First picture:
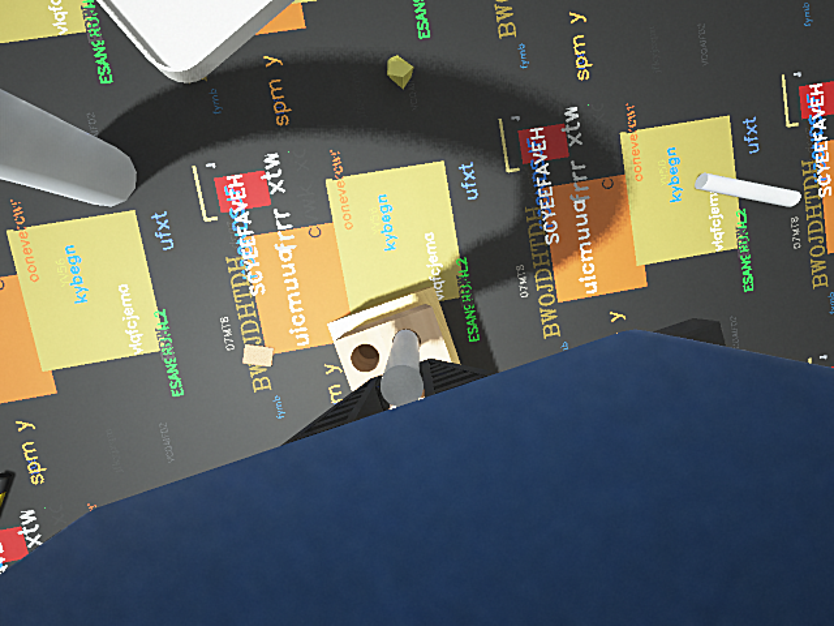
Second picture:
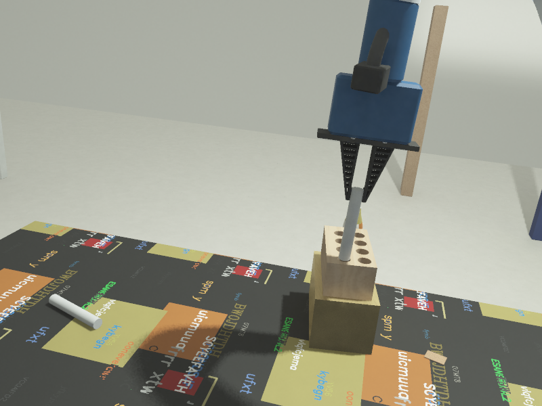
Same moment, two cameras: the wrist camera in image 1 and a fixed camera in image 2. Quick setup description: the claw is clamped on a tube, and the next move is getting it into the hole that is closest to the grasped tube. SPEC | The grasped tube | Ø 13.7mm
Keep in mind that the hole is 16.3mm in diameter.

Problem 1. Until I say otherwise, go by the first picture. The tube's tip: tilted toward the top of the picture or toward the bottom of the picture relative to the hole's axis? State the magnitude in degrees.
1° up
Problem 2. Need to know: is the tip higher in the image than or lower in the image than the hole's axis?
Higher
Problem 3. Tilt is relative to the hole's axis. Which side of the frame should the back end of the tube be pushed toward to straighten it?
Right
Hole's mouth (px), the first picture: (406, 343)
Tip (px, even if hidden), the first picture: (405, 341)
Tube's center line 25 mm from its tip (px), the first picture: (405, 349)
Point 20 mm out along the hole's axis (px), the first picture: (407, 349)
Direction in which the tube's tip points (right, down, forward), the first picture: [-0.02, -0.08, 1.00]
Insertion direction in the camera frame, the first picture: [-0.06, -0.06, 1.00]
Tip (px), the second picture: (344, 258)
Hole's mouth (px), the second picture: (343, 258)
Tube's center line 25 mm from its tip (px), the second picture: (347, 239)
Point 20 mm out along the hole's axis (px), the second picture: (346, 243)
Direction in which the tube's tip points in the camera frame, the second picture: [-0.12, 0.93, 0.35]
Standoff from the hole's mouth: 0.4 mm
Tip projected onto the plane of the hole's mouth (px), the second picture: (343, 259)
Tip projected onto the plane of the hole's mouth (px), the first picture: (405, 341)
